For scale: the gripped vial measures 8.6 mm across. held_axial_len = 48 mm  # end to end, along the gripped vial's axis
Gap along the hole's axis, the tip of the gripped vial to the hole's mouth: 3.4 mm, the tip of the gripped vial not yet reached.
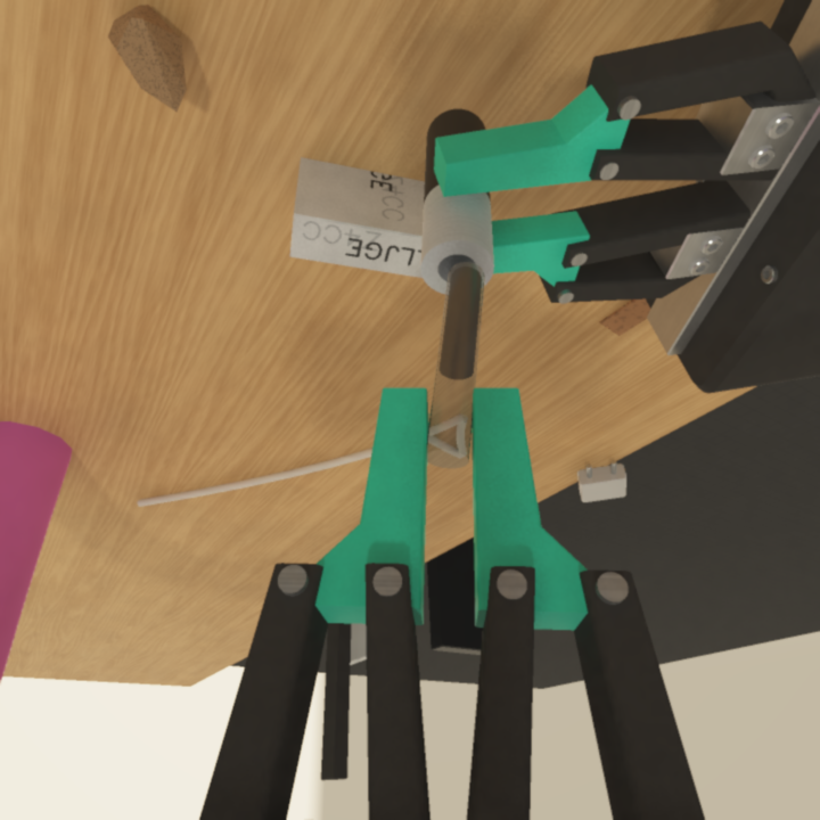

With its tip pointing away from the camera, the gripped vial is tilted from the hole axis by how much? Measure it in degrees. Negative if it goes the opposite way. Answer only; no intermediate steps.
-4.4

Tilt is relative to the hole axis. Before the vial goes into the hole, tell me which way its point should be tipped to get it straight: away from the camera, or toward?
Away

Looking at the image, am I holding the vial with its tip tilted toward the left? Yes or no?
No

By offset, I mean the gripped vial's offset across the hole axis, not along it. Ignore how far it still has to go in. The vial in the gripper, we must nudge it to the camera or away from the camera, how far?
Away from the camera, 1.7 mm.

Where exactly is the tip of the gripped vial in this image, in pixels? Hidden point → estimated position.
[466, 273]

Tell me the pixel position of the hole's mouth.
[457, 269]

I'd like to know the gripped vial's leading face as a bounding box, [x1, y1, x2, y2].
[450, 262, 483, 285]

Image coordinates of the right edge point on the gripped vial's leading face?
[483, 274]

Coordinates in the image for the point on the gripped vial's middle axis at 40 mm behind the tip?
[450, 425]

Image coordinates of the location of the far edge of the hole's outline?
[457, 283]

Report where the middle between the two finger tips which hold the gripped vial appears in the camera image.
[450, 404]

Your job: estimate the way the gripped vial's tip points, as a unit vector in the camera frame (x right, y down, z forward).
[0.13, -0.87, 0.48]

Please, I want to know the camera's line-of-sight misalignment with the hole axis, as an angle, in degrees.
42.7 deg

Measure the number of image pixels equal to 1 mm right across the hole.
4.2

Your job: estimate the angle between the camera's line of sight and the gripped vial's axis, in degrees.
47.8 deg

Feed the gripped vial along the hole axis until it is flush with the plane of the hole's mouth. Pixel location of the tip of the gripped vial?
[466, 263]
